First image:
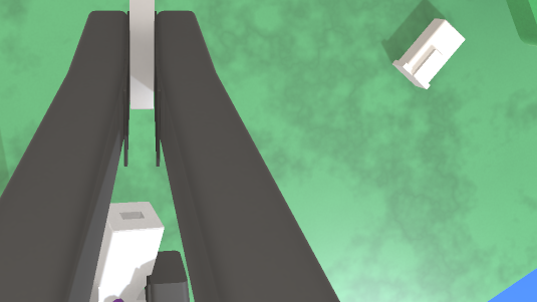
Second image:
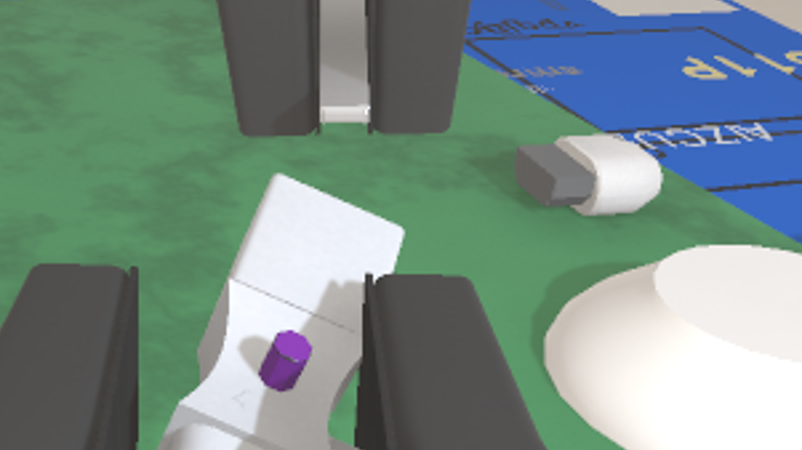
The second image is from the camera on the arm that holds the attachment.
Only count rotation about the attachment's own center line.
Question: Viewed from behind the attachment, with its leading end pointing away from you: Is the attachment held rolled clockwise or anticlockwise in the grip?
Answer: clockwise
